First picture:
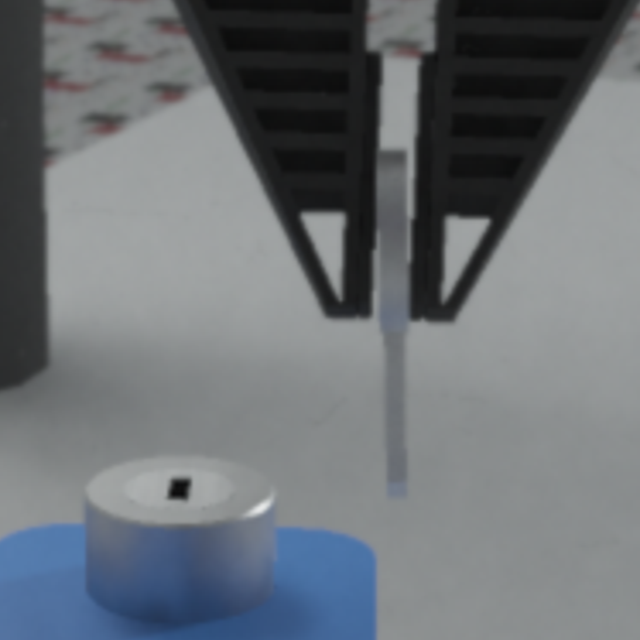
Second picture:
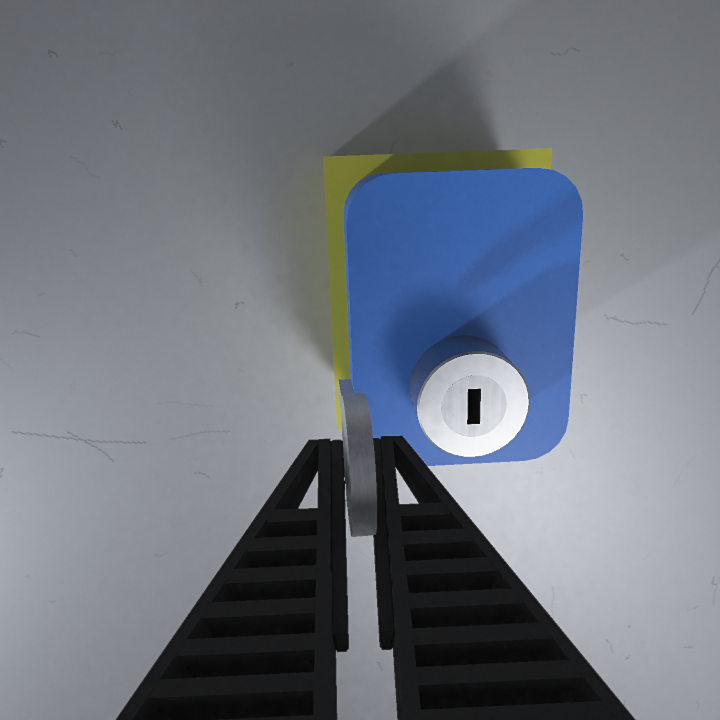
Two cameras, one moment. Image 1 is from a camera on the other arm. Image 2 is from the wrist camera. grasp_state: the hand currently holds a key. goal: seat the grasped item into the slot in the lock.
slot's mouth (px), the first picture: (179, 489)
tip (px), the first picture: (396, 494)
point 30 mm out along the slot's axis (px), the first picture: (177, 244)
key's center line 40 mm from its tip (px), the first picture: (391, 156)
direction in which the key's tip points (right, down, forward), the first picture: [0.05, 0.89, 0.44]
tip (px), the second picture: (344, 391)
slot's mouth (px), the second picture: (474, 406)
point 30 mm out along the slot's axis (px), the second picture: (517, 478)
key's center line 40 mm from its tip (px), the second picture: (363, 496)
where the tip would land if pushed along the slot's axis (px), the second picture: (344, 388)
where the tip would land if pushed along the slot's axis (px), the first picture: (396, 509)

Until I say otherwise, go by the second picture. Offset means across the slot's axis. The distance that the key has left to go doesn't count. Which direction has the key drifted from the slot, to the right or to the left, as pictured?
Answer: It has drifted to the left.

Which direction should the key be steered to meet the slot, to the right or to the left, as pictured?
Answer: It should be steered to the right.

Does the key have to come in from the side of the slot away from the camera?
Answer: No

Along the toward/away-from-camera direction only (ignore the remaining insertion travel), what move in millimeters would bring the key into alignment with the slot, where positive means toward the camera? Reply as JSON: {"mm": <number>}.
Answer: {"mm": -12.6}

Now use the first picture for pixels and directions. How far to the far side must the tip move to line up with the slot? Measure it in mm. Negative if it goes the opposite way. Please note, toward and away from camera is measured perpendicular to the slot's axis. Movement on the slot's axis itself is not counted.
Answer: 5.8

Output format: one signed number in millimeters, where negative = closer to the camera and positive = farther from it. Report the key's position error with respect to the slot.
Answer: -5.8
